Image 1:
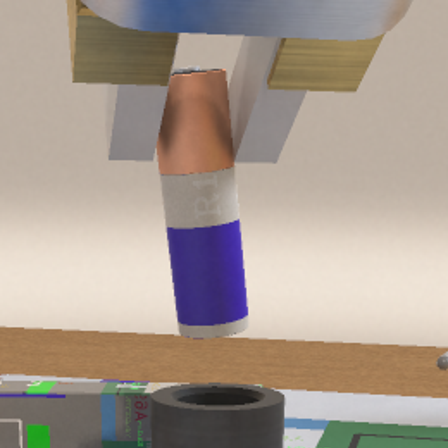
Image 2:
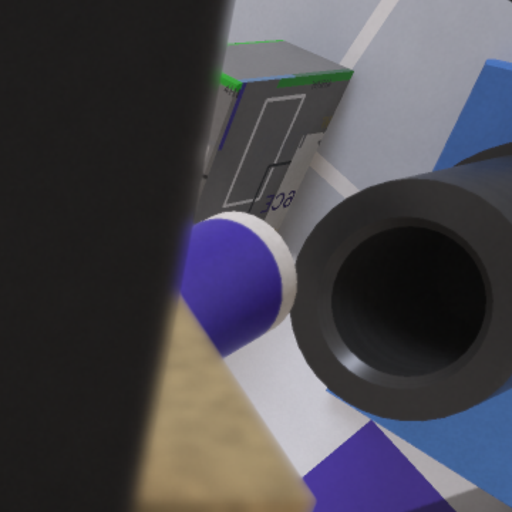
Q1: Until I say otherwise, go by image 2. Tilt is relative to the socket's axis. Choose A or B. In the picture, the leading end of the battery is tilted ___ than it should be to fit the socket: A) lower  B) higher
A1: B
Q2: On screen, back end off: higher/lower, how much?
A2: Lower, 9°
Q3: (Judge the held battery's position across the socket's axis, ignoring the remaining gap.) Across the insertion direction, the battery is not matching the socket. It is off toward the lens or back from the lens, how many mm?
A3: Back from the lens, 13.2 mm.
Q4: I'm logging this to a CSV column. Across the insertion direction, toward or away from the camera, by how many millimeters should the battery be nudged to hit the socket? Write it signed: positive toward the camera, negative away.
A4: 13.2
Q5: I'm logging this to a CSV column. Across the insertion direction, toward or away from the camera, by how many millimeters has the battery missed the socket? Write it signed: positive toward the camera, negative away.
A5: -13.2
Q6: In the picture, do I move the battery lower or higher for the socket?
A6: Move it lower in the picture.
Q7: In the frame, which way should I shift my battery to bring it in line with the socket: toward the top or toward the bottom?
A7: bottom
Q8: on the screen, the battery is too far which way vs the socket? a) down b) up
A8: b
